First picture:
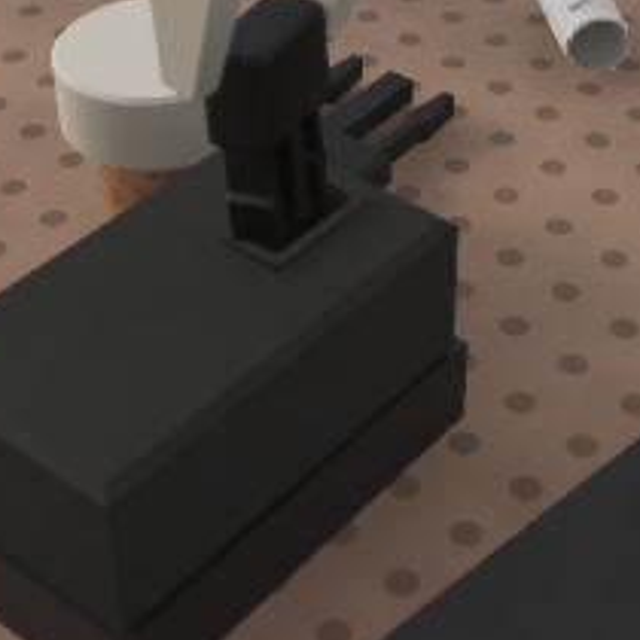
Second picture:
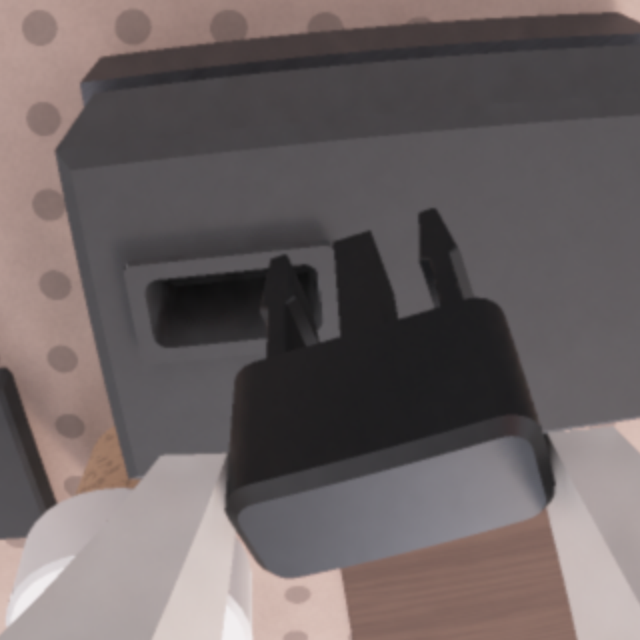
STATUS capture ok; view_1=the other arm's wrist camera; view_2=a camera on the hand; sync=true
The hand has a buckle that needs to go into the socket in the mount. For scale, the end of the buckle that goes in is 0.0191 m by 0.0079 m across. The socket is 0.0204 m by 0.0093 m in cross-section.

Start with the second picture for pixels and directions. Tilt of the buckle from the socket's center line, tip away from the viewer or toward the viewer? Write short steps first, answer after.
Tip at (364, 265)
30 mm back along its center line: (390, 486)
If it were straight, that would be at (411, 447)
The difference has a component of 39.1 px away from the viewer
At about 10.88 px/mm, that's 39.1 / 10.88 = 3.6 mm
Its back end leans asin(3.6 / 30) = 7° that way, so its tip points toward the viewer
Answer: toward

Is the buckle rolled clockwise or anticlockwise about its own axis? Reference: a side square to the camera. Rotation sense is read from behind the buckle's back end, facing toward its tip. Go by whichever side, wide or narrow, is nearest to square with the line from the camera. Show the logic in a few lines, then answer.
Across its tip, its midline runs from (282, 290) to (446, 239)
Square to the camera, that would run from (278, 276) to (449, 254)
So it's rolled about 12° anticlockwise
Answer: anticlockwise

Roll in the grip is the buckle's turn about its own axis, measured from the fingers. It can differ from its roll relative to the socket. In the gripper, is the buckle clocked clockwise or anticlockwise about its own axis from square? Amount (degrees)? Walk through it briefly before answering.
Across its tip, its midline runs from (282, 290) to (446, 239)
Square in the fingers, that would run from (277, 273) to (449, 257)
So it's rolled about 14° anticlockwise
Answer: 14° anticlockwise

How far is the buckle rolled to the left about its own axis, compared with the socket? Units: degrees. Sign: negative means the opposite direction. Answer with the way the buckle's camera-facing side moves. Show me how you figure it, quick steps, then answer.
Across its tip, its midline runs from (282, 290) to (446, 239)
Matched to the socket, that would run from (277, 272) to (449, 258)
So it's rolled about 15° to the left
Answer: 15

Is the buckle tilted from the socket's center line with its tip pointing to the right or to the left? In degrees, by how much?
3° right

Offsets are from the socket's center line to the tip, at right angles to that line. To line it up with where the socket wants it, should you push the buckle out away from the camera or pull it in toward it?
Push out

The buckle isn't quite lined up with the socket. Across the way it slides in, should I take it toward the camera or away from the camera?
away
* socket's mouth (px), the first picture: (296, 214)
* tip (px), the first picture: (281, 216)
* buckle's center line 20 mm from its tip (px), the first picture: (270, 101)
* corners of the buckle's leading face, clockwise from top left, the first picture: (283, 186), (328, 193), (278, 248), (232, 239)
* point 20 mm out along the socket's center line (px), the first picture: (293, 116)
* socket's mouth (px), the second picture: (234, 307)
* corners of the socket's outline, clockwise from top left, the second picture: (142, 281), (317, 262), (324, 332), (155, 349)
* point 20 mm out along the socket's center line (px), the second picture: (231, 402)
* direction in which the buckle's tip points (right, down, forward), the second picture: [-0.02, -0.53, 0.85]
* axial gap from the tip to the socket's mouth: 13.1 mm
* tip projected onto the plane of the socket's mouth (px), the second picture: (351, 216)
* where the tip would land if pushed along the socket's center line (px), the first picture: (283, 281)
